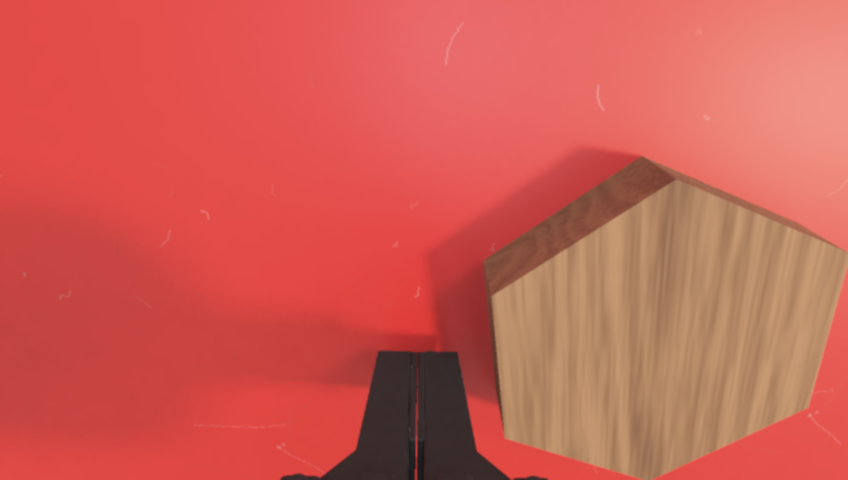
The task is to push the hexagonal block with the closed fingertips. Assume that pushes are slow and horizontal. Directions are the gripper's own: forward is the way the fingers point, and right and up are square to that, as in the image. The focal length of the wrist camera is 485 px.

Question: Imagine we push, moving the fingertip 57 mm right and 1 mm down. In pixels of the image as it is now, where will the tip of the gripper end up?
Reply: (627, 384)

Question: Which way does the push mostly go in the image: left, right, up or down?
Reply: right

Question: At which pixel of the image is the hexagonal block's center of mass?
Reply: (645, 334)

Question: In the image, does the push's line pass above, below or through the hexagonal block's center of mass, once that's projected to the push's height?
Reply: Below it

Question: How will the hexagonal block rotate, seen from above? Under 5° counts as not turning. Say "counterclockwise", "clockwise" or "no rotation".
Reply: counterclockwise

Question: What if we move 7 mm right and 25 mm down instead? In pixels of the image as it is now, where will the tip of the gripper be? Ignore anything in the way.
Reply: (440, 445)

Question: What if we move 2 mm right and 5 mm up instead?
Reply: (424, 365)

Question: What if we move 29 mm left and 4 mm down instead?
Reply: (310, 390)
